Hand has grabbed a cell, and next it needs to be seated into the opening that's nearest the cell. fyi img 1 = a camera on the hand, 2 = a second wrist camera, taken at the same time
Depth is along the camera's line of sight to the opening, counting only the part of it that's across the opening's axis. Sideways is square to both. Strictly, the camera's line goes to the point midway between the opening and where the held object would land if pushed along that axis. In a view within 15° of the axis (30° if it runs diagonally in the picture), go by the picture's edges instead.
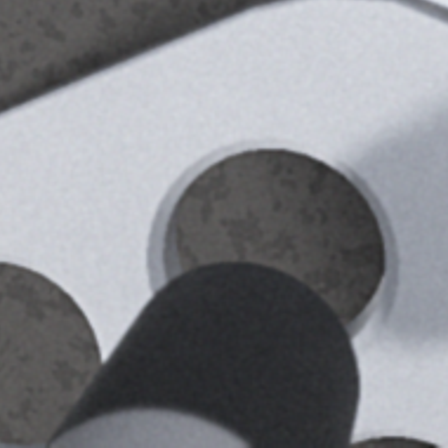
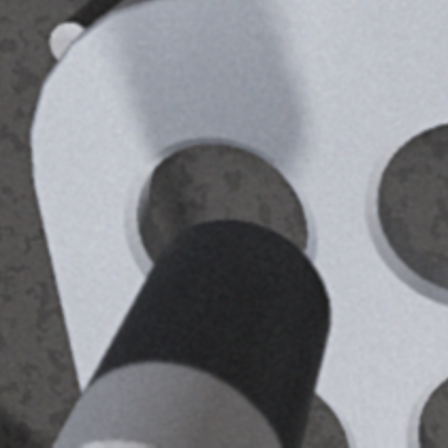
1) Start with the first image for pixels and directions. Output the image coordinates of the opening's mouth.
(271, 263)
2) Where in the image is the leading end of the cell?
(241, 377)
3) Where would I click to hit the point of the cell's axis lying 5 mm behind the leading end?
(227, 407)
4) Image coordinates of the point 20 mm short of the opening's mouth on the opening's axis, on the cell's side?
(230, 364)
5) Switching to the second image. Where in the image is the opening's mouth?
(218, 230)
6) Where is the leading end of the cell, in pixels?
(239, 302)
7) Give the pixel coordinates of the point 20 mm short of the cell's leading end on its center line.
(190, 427)
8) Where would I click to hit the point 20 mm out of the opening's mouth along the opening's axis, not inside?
(172, 325)
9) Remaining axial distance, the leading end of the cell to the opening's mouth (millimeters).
11.3 mm
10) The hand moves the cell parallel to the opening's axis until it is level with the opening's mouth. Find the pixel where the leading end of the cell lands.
(259, 250)
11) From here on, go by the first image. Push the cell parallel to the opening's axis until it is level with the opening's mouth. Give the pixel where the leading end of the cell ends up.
(263, 319)
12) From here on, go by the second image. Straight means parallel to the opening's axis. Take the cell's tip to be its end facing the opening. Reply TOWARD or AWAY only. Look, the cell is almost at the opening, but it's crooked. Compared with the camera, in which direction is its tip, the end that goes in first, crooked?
TOWARD
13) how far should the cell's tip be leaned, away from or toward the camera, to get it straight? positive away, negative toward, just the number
+2°
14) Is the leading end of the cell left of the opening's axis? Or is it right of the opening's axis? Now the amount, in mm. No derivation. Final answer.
right, 4.9 mm
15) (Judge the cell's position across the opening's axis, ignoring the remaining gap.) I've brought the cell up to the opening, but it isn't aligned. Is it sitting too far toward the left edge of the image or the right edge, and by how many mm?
The right edge, 4.9 mm
